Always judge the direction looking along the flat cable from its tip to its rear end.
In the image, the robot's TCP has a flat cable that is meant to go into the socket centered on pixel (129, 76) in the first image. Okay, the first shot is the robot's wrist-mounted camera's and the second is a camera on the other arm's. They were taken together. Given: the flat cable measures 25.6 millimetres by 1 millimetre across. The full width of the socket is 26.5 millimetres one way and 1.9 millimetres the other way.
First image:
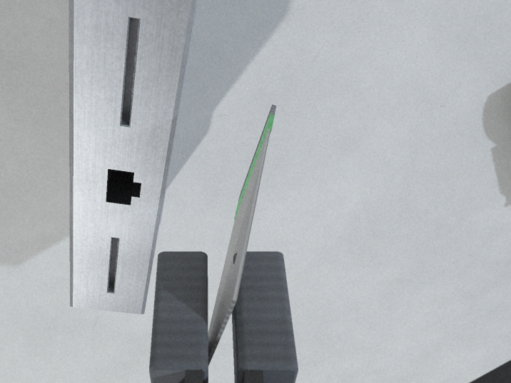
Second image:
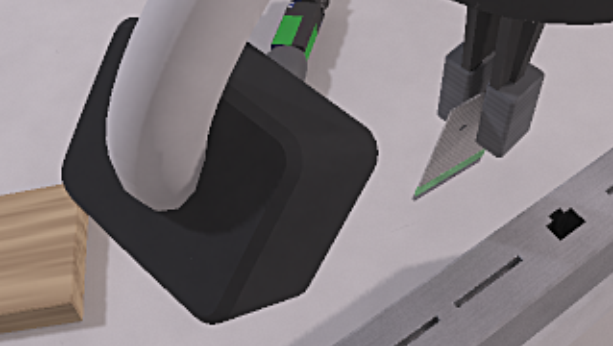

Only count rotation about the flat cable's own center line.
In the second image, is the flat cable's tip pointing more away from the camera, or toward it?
away
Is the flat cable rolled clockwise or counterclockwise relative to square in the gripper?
counterclockwise
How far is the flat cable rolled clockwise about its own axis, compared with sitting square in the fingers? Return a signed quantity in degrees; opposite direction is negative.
-13.1
